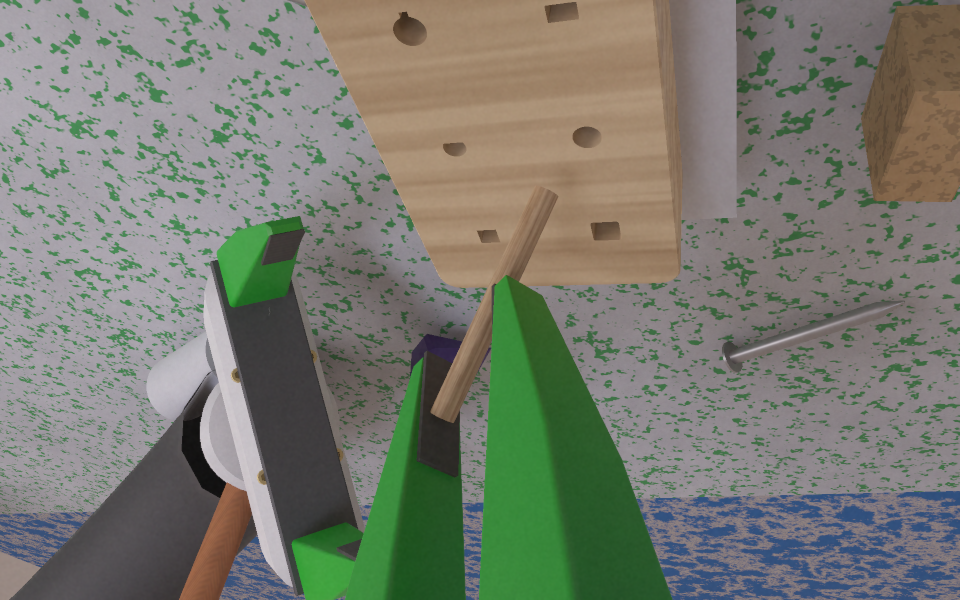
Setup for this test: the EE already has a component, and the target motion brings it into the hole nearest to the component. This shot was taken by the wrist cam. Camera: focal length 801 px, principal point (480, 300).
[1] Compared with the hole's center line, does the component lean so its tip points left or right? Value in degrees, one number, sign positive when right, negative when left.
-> 17
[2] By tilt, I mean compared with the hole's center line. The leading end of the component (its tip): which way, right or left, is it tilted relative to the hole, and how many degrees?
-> Right, 17°
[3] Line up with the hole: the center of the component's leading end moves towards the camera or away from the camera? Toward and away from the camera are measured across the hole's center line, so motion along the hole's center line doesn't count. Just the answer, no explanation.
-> Towards
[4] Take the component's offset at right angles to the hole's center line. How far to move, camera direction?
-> 2.4 mm toward the camera.
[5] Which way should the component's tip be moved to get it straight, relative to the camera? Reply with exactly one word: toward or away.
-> away
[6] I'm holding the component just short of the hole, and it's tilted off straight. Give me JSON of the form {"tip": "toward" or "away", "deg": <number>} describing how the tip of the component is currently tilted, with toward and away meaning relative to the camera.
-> {"tip": "toward", "deg": 30}
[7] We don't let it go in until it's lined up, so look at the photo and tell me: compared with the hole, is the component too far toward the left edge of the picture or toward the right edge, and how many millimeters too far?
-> Toward the left edge, 6.2 mm
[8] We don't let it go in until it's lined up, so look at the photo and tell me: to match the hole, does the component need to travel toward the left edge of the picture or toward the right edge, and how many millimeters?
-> Toward the right edge, 6.2 mm
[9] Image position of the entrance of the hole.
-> (587, 137)
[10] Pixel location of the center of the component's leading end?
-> (546, 191)
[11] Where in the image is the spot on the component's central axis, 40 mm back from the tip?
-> (454, 390)
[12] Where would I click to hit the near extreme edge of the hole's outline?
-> (588, 126)
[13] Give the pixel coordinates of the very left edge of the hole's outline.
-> (572, 135)
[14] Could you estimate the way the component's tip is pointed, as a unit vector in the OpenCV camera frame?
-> [0.42, -0.91, 0.04]
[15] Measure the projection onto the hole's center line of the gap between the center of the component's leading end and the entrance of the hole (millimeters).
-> 12.5 mm
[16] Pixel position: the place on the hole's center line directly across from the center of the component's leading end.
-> (581, 186)
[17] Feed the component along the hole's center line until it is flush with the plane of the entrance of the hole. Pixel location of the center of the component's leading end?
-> (553, 142)
